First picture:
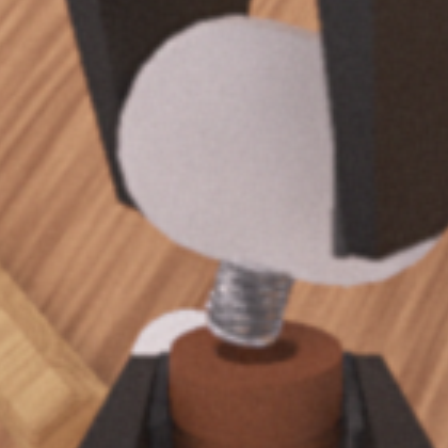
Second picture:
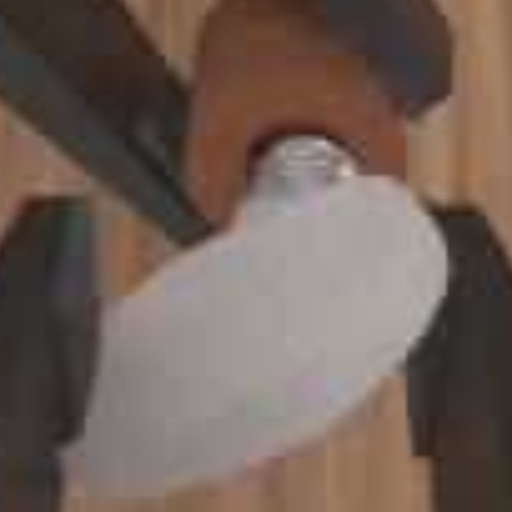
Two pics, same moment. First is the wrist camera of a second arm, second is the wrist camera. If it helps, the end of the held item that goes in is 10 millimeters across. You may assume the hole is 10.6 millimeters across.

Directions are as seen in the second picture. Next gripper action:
Swing the held item's rear end 18° right, pivoting on its leading end. Shift the held item 1.6 mm left and 1.1 mm farther from the camera. Then slide it straight in.

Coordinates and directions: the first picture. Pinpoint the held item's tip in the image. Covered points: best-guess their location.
(240, 326)

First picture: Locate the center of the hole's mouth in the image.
(255, 348)

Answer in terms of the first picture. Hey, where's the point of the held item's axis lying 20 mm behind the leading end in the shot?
(283, 185)

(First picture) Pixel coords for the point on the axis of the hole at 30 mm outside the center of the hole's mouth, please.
(256, 115)

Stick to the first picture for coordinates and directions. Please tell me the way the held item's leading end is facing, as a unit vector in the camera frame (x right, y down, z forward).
[-0.26, 0.91, 0.32]

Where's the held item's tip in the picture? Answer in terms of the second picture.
(313, 176)

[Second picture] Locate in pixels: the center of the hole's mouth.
(297, 169)

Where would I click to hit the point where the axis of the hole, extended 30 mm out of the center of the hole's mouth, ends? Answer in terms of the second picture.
(303, 375)

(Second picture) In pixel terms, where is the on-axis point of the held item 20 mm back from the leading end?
(248, 309)

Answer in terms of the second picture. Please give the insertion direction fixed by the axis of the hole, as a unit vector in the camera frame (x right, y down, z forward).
[0.01, -0.40, 0.91]

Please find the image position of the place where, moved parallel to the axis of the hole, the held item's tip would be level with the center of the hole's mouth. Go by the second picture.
(312, 158)

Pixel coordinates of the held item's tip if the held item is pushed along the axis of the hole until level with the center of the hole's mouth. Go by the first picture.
(240, 348)
